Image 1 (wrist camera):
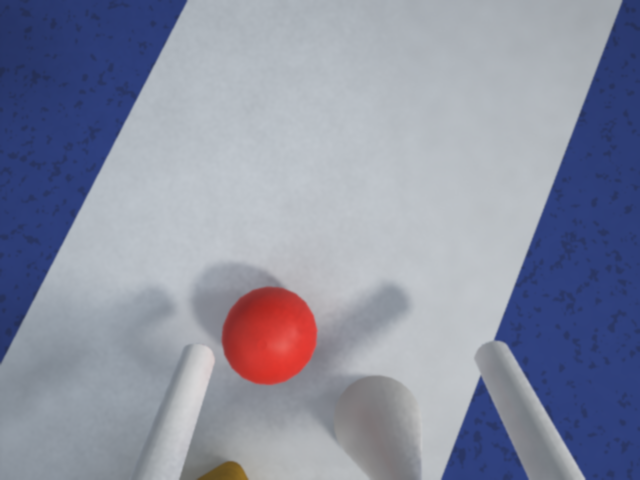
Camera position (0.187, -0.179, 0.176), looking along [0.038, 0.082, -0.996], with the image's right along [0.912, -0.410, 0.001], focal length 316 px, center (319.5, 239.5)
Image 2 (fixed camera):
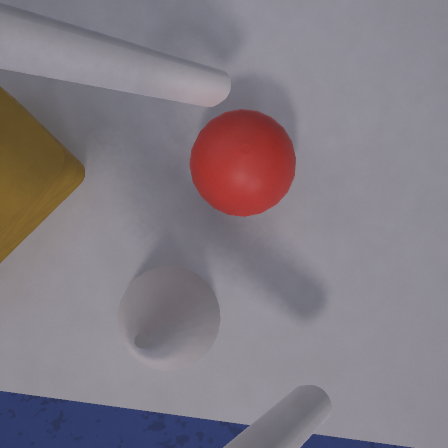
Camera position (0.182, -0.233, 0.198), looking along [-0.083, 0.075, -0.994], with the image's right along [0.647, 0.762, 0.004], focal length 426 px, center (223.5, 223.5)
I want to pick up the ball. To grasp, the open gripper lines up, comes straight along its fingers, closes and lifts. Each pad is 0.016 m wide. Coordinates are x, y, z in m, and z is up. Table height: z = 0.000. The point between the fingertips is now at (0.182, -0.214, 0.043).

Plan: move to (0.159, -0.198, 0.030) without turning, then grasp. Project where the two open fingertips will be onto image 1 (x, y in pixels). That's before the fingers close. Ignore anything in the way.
(161, 333) and (398, 331)

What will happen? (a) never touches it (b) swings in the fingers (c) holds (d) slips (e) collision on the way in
c
